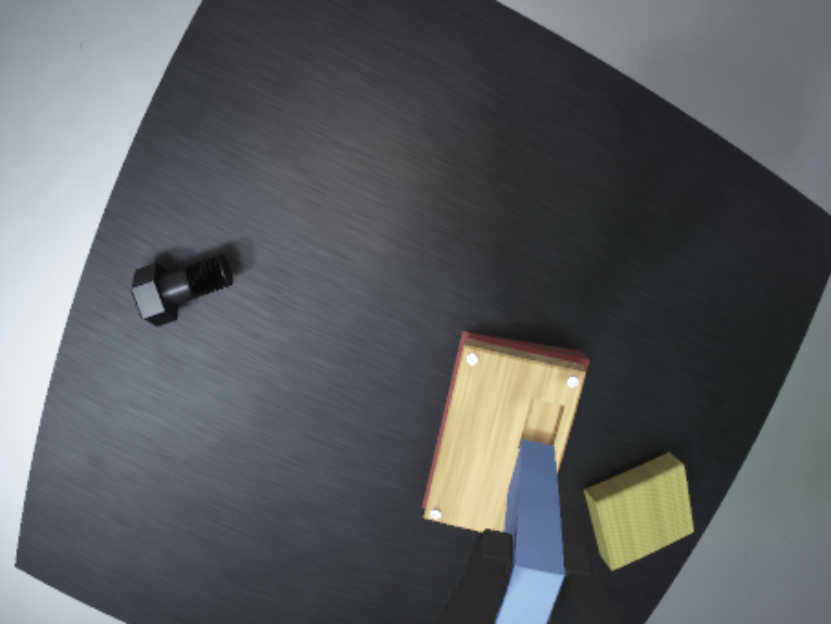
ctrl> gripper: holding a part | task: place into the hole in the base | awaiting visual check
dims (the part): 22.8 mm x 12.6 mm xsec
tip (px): x=530, y=468
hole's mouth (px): x=541, y=427
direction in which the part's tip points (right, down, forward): [0.09, -0.04, 0.99]
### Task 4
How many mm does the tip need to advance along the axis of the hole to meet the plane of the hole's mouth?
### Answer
Can't tell exactly from this far: probably 55 to 86 mm. A closer look would help.
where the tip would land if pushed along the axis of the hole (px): x=529, y=416
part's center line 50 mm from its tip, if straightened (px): x=532, y=532
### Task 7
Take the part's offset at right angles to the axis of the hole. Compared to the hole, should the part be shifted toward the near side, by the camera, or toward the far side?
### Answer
Toward the far side, 6.2 mm.
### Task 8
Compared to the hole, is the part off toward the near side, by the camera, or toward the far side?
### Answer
Toward the near side, 6.2 mm.
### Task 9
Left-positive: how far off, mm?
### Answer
5.5 mm
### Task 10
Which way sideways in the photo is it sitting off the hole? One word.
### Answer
left
